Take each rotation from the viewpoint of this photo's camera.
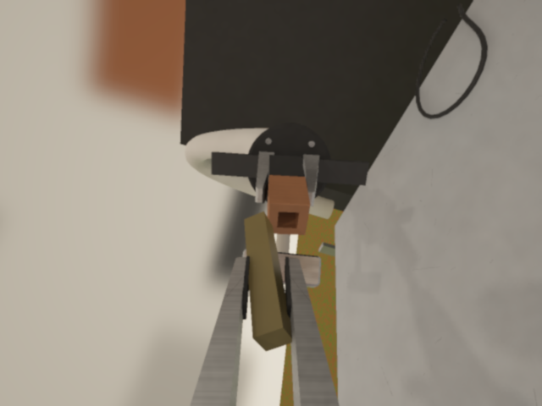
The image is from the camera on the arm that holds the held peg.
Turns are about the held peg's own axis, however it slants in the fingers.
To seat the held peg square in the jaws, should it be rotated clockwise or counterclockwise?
Clockwise
